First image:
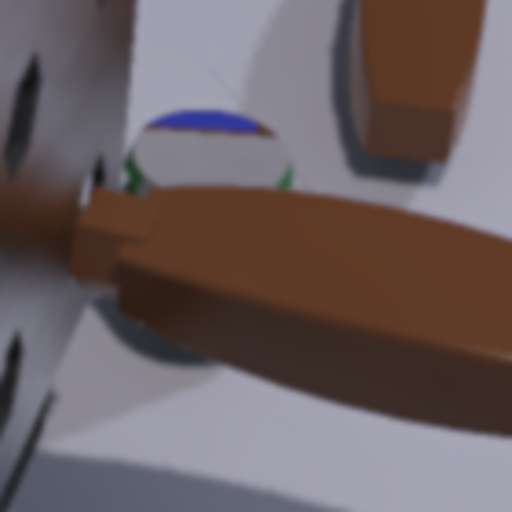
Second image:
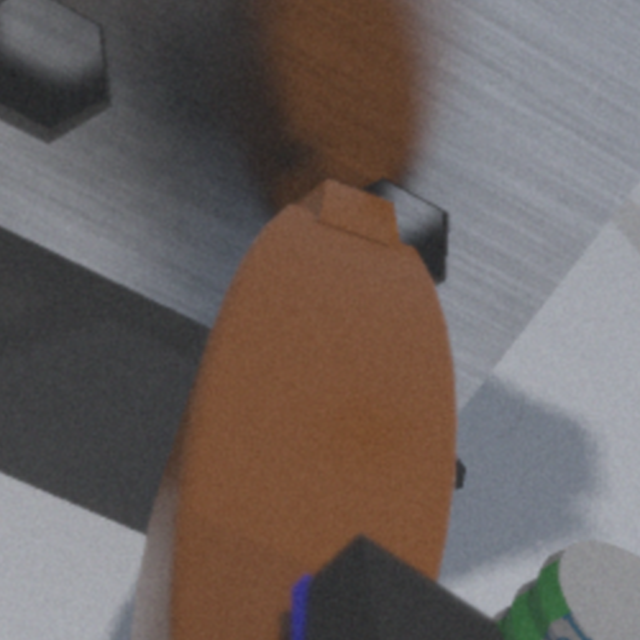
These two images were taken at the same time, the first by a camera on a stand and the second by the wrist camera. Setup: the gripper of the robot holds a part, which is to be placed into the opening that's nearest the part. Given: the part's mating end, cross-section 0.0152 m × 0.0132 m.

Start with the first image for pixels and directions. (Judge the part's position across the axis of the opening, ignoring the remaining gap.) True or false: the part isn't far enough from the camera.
True
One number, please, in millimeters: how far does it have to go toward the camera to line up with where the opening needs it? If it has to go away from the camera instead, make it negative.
-2.8 mm
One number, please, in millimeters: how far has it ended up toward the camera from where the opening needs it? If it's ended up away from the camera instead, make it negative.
+2.8 mm
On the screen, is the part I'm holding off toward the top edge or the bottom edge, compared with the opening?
bottom
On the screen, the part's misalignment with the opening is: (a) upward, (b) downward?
(b) downward
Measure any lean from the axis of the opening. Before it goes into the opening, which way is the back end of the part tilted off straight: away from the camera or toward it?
The back end is tilted 3.9° toward the camera.
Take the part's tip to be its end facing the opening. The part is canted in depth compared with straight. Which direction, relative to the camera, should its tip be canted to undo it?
Toward the camera
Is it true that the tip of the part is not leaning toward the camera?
Yes
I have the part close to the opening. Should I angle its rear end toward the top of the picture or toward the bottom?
Top
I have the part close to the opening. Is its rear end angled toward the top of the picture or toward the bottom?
Bottom
